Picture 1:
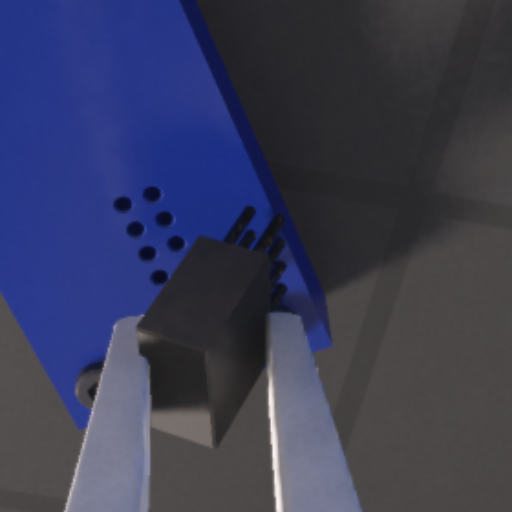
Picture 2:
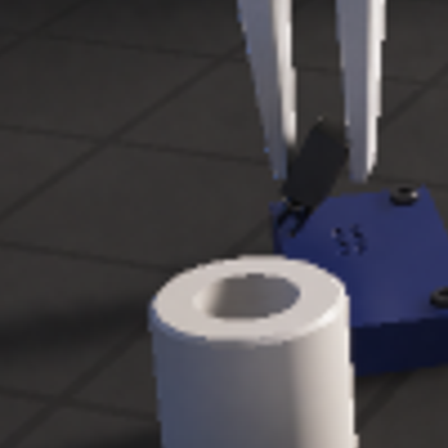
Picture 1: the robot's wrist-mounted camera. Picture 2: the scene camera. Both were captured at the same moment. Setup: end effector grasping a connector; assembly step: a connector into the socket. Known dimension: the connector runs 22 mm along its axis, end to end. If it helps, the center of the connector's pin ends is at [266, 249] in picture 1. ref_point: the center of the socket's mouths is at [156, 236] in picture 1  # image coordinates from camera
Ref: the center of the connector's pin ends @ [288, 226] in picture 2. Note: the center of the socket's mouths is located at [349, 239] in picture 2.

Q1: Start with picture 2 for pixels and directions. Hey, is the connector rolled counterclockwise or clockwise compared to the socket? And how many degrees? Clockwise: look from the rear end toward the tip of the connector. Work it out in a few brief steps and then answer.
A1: Across its tip, its midline runs from [278, 220] to [299, 231]
Matched to the socket, that would run from [278, 222] to [299, 230]
So it's rolled about 21° clockwise
=> 21 degrees clockwise
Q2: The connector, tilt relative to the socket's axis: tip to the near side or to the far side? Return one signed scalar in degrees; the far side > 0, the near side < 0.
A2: -4
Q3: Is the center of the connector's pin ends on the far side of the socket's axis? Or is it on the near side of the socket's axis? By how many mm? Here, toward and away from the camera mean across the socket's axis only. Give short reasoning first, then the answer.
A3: Picture 2: tip at [288, 226], socket at [349, 239]
Picture 1: tip at [266, 249], socket at [156, 236]
Let g be the gap along the axis, d the offset away from picture 2's camera, and s the offset to the right in picture 2
s ≈ -11.7 mm
In picture 2 it looks 3.5 mm out along the axis: 0.91 g + 0.42 d + 0.01 s = 3.5
In picture 1 it looks 1.0 mm out along the axis: 0.53 g + 0.8 d + 0.27 s = 1.0
Solving: g = 2.3 mm, d = 3.7 mm
=> 3.7 mm to the far side
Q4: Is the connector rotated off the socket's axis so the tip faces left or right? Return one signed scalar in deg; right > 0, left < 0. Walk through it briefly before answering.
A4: Tip at [288, 226]
20 mm back along its center line: [331, 139]
If it were straight, that would be at [282, 133]
The difference has a component of 49.3 px right
At about 5.11 px/mm, that's 49.3 / 5.11 = 9.6 mm
Its rear end leans asin(9.6 / 20) = 29° that way, so its tip points left
=> -29
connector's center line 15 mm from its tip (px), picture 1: [208, 340]
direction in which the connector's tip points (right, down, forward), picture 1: [0.42, -0.59, 0.69]
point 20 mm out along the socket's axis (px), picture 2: [343, 147]
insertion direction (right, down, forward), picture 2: [0.02, 0.92, 0.40]
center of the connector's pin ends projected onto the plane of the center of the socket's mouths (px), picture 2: [289, 236]
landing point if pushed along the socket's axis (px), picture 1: [265, 238]
